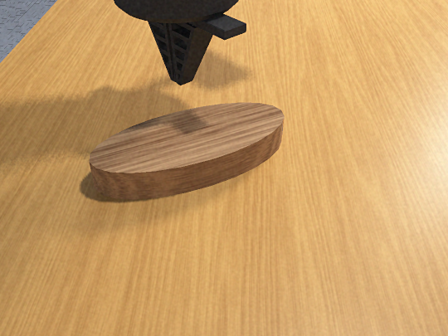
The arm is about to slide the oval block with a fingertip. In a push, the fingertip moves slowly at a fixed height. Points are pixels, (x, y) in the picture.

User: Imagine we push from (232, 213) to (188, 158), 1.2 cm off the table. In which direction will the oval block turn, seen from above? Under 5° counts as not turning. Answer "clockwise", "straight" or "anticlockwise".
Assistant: clockwise
